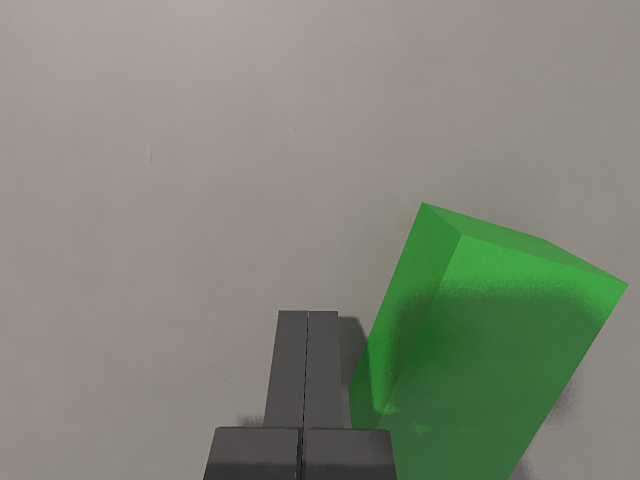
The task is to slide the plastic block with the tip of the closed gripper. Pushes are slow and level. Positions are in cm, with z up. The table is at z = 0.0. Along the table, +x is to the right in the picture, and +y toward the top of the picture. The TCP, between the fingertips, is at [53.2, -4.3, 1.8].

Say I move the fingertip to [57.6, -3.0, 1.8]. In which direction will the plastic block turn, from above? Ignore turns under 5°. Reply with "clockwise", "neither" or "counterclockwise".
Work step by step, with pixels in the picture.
The push goes from [308, 316] to [436, 285].
In the picture, it goes mostly right.
The center of mass is at [456, 348]. Projected to the push's height, it's at [454, 344].
The push's line passes above the center of mass.
Pushing right, above the center of mass, turns it clockwise.
Answer: clockwise

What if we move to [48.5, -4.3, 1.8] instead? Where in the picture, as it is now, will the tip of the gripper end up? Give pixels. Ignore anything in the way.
[173, 316]

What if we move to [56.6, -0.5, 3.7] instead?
[430, 230]
